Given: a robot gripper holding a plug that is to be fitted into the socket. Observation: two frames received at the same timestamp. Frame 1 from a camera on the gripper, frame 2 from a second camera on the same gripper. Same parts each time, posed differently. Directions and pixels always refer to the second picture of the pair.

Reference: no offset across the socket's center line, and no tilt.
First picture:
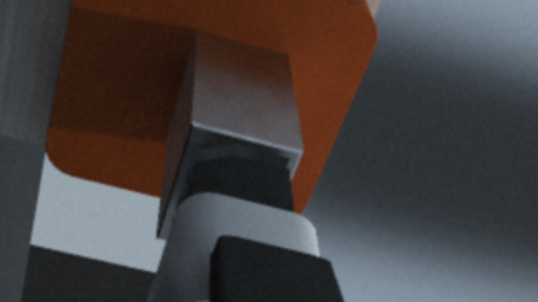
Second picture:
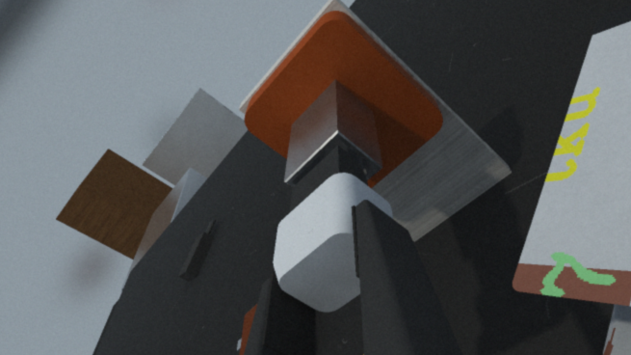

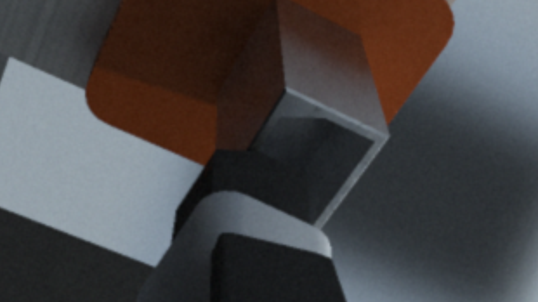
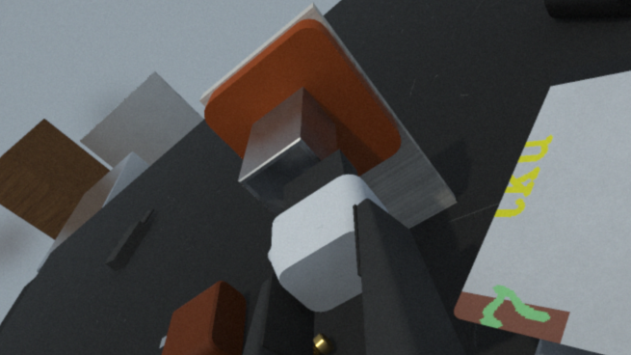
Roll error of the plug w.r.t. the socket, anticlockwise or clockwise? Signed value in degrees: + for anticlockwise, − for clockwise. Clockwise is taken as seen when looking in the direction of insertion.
-1

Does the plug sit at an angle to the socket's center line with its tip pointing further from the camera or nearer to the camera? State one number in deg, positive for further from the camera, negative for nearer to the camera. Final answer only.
2

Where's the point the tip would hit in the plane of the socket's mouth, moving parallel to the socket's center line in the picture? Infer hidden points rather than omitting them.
(325, 182)

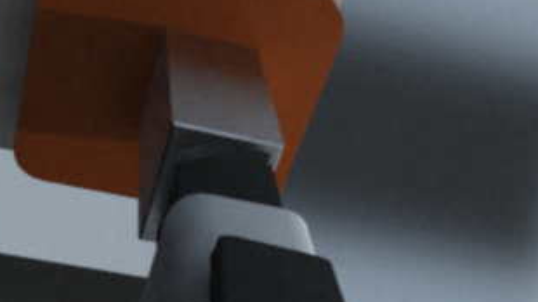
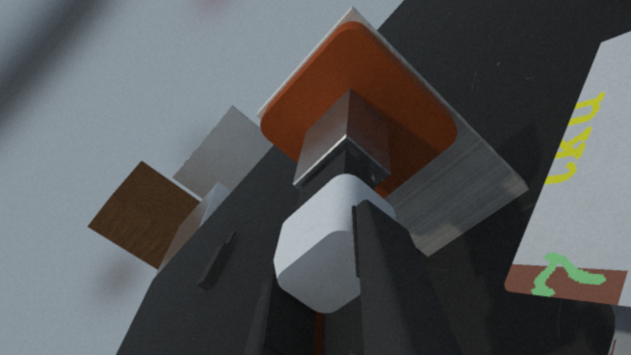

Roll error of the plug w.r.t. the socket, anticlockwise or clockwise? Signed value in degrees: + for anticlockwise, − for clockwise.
0

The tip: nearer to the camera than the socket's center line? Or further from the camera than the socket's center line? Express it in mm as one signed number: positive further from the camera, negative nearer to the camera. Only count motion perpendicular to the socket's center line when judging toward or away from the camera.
0.0

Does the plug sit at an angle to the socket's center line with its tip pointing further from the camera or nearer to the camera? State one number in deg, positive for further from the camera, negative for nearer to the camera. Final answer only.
0

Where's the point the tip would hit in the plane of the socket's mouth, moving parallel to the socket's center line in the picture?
(340, 179)
